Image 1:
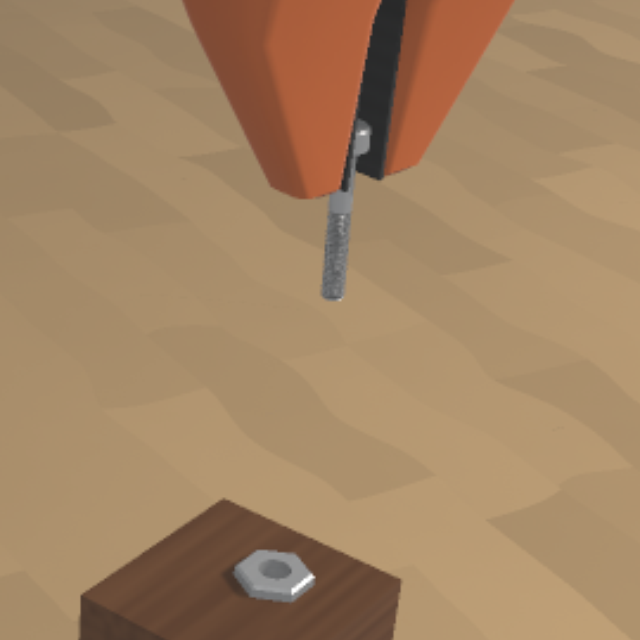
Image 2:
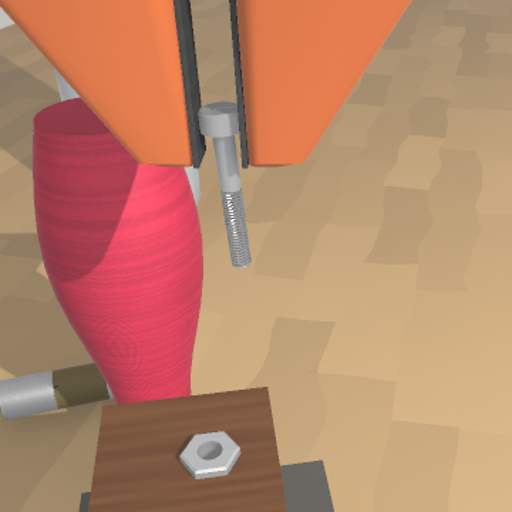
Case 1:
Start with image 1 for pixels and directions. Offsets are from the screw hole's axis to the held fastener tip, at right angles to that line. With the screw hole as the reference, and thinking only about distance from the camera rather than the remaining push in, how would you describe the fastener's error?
Further from the camera than the target
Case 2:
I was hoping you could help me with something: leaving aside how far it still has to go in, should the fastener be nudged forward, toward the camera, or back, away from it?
forward
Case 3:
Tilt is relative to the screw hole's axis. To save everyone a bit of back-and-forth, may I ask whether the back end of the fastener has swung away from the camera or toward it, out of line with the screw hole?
Toward
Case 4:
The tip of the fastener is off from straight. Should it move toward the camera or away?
toward
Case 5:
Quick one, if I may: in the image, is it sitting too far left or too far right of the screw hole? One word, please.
right
